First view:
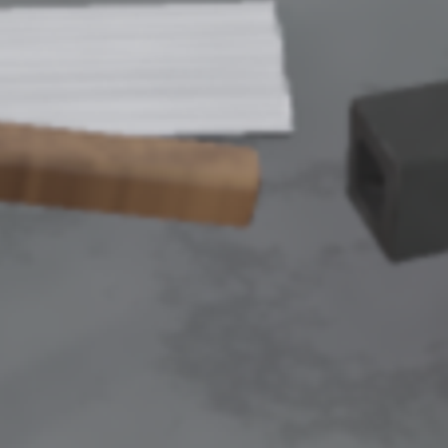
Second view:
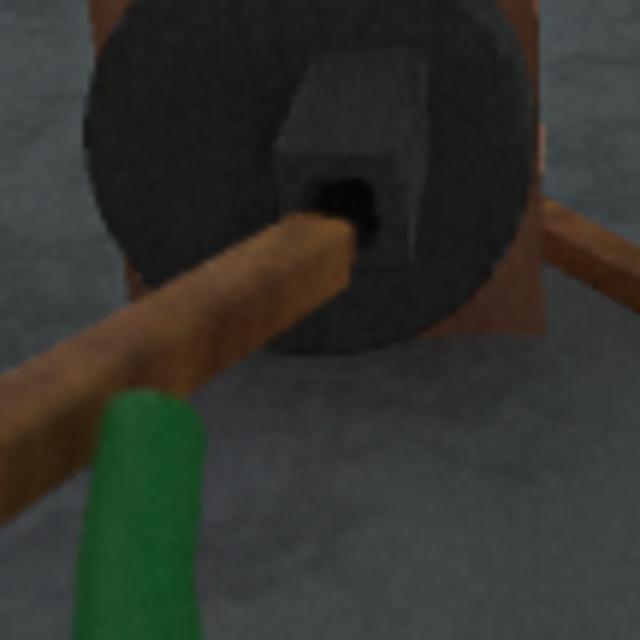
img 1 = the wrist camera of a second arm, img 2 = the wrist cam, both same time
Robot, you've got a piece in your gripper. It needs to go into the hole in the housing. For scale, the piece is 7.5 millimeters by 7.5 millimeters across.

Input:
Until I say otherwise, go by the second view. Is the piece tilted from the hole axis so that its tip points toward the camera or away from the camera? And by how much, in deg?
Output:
6° away
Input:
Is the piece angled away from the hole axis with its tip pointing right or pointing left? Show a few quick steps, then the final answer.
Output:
Tip at (319, 250)
50 mm back along its center line: (90, 394)
If it were straight, that would be at (244, 508)
The difference has a component of 179.6 px left
At about 12.56 px/mm, that's 179.6 / 12.56 = 14.3 mm
Its back end leans asin(14.3 / 50) = 17° that way, so its tip points right
Final answer: right
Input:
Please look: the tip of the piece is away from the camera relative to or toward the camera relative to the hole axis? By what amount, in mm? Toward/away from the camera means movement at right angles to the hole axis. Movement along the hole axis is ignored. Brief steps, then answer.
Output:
The second view: tip at (319, 250), hole at (340, 214)
The first view: tip at (253, 188), hole at (370, 181)
Let g be the gap along the axis, d the offset away from the second view's camera, and s the offset to the right in the second view
s ≈ -1.1 mm
In the second view it looks 4.3 mm out along the axis: 0.41 g + 0.91 d + 0.01 s = 4.3
In the first view it looks 13.5 mm out along the axis: 0.95 g + 0.28 d - 0.17 s = 13.5
Solving: g = 14.5 mm, d = -1.8 mm
Final answer: 1.8 mm toward
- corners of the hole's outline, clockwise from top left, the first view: (358, 131), (385, 172), (381, 230), (355, 189)
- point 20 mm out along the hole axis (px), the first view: (210, 213)
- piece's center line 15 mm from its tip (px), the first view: (126, 174)
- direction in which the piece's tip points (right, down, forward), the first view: [0.98, 0.11, 0.16]
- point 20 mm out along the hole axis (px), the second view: (319, 289)
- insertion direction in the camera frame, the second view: [0.12, -0.44, 0.89]
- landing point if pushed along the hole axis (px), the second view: (335, 198)
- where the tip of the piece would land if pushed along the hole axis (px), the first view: (369, 165)
